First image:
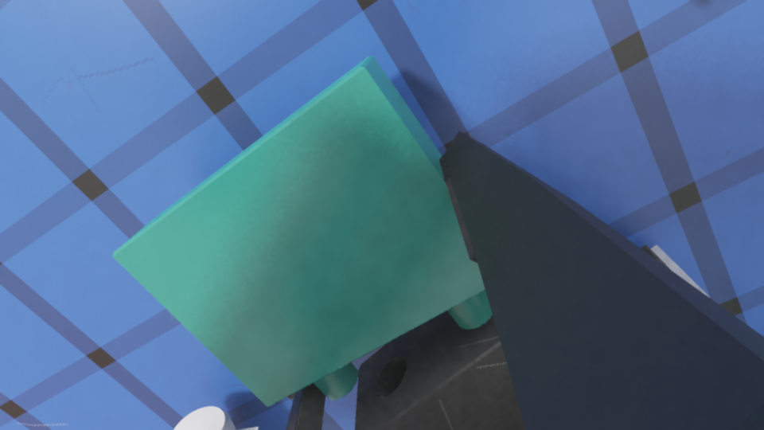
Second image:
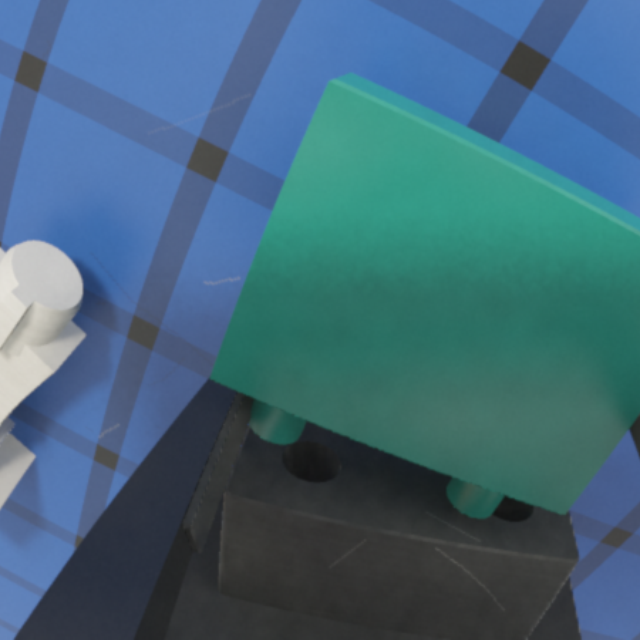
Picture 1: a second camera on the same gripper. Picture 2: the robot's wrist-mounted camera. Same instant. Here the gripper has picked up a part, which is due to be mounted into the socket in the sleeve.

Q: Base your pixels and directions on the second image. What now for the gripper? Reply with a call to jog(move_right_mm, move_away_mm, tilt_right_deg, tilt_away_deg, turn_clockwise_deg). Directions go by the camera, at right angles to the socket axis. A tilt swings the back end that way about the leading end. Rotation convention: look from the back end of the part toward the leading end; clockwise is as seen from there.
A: jog(5.6, 3.5, -10, -6, 0)

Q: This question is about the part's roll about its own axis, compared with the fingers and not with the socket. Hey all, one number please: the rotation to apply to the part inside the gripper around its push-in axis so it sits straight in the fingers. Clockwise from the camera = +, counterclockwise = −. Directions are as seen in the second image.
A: 2°

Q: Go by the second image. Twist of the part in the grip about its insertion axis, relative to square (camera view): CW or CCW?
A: CCW

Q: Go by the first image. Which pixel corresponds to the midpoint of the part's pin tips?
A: [408, 351]

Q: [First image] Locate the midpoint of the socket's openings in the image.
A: [446, 333]

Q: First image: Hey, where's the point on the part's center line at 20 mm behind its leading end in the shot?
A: [339, 269]

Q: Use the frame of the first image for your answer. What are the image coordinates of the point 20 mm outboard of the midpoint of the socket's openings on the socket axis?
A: [363, 268]

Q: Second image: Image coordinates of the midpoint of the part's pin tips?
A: [372, 467]

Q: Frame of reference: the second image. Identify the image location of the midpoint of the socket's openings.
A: [411, 483]

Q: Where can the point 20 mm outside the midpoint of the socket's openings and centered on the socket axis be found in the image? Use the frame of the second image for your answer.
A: [450, 368]

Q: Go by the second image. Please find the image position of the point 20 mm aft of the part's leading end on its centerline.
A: [439, 347]

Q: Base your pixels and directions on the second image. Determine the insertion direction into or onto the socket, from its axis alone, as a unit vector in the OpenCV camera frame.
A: [-0.27, 0.86, 0.43]

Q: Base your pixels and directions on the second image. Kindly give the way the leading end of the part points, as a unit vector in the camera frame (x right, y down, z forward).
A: [-0.45, 0.83, 0.33]

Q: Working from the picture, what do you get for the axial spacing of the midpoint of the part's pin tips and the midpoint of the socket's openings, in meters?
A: 0.004

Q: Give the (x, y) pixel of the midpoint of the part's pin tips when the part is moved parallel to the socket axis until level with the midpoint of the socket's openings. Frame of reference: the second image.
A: [367, 486]

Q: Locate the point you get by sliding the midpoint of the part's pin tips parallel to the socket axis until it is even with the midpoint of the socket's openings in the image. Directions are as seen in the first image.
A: [422, 362]
